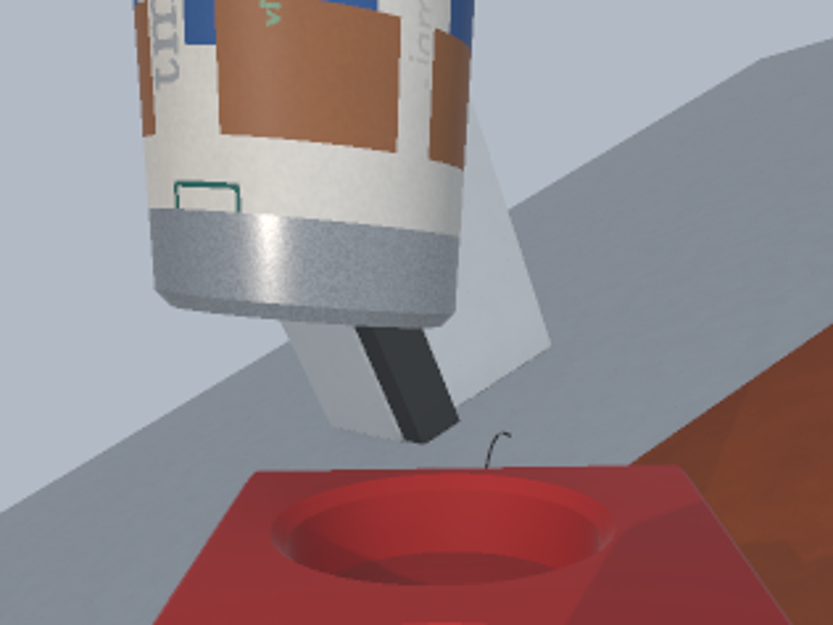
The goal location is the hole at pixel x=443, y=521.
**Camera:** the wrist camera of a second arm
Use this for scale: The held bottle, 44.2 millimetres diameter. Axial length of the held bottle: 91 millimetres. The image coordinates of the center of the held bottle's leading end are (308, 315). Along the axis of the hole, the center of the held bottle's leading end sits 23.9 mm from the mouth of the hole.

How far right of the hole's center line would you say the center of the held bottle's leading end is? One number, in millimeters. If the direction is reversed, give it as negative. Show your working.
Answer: Leading end at (308, 315), hole at (443, 521)
Gap along the axis ≈ 23.9 mm
Pushed straight in, it lands at (324, 475)
Its miss has a component of 115.4 px left
Scale that way ≈ 6.49 px/mm
Offset = 115.4 / 6.49 = 17.8 mm
Answer: -17.8
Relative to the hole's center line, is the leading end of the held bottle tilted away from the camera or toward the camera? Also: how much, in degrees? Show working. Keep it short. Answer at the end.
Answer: If it were straight, the held bottle would be seen about 83° from end-on
It's seen about 87° from end-on
Its tail end leans 87 - 83 = 4° away from the camera, so its leading end points toward the camera
Answer: 4 degrees toward
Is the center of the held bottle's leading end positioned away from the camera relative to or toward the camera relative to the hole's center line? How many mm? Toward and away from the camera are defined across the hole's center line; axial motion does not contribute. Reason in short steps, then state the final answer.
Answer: Leading end at (308, 315), hole at (443, 521)
Gap along the axis ≈ 23.9 mm
Pushed straight in, it lands at (324, 475)
Its miss has a component of 50.6 px away from the camera
Scale that way ≈ 1.92 px/mm
Offset = 50.6 / 1.92 = 26.4 mm
Answer: 26.4 mm away
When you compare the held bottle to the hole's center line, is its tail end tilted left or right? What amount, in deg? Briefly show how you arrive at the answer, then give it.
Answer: Leading end at (308, 315)
30 mm back along its center line: (307, 68)
If it were straight, that would be at (284, 65)
The difference has a component of 21.8 px right
At about 7.47 px/mm, that's 21.8 / 7.47 = 2.9 mm
Its tail end leans asin(2.9 / 30) = 6° that way, so its leading end points left
Answer: 6 degrees right
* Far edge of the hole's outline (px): (432, 477)
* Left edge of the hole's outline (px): (284, 528)
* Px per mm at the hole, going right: 6.9
